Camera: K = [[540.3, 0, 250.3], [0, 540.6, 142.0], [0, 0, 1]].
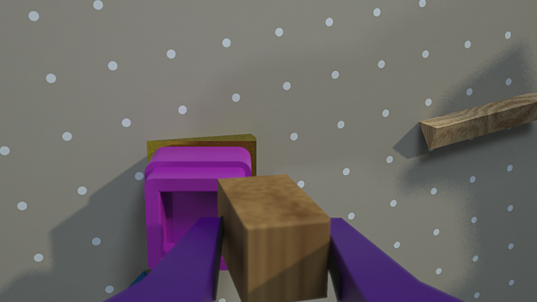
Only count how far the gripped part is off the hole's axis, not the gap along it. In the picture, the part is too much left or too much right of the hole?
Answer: Too much right
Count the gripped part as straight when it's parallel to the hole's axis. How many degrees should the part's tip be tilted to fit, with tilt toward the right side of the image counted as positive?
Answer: 12°
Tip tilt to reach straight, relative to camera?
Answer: 2° toward the camera.
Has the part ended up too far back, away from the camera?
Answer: No
